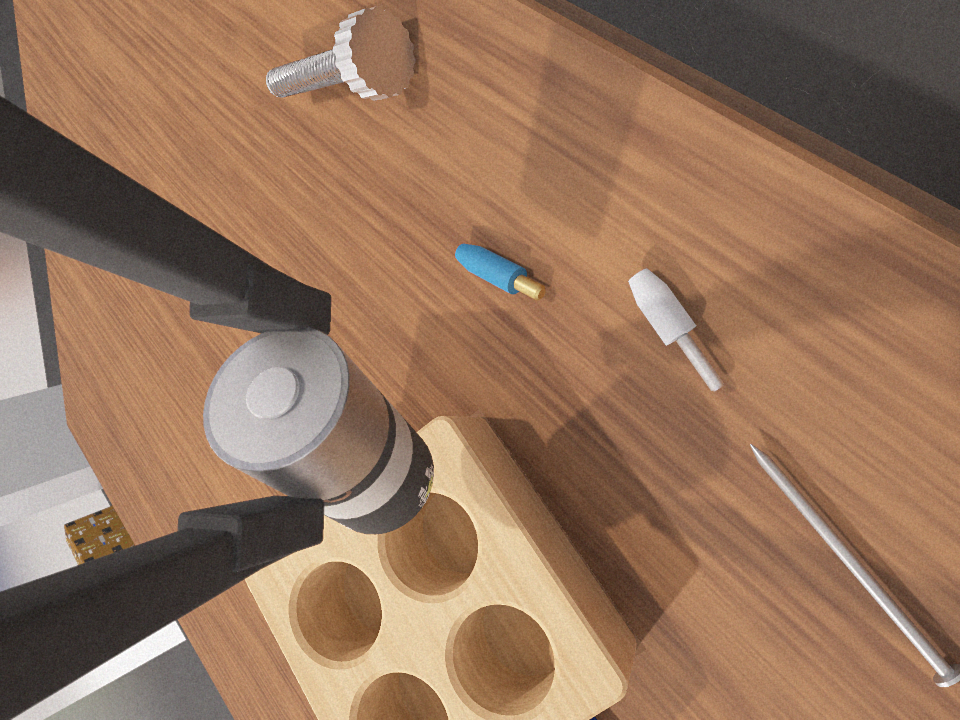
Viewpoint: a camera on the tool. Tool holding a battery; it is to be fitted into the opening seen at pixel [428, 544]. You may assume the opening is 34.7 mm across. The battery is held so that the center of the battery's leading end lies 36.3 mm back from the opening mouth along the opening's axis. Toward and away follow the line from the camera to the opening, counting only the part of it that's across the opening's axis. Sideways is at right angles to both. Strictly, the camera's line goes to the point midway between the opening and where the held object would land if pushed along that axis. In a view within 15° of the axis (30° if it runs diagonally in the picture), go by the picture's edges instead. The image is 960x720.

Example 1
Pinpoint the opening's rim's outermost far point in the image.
(384, 558)
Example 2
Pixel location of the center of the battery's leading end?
(380, 477)
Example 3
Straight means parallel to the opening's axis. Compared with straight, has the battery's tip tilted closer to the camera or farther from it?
Farther from the camera.
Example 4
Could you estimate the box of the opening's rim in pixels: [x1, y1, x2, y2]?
[382, 493, 476, 596]
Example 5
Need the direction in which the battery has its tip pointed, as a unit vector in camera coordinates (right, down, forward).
[0.22, 0.45, 0.87]
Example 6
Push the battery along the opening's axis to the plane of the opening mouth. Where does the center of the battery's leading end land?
(428, 468)
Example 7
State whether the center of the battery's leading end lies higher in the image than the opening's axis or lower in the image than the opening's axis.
higher
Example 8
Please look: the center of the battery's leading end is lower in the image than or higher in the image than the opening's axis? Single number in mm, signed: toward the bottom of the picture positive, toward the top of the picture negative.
-24.4
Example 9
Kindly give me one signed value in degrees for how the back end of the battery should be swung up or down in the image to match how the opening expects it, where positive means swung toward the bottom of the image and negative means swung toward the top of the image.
+19°
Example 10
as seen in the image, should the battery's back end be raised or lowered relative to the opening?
it should be lowered.
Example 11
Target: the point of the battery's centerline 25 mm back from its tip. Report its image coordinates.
(345, 449)
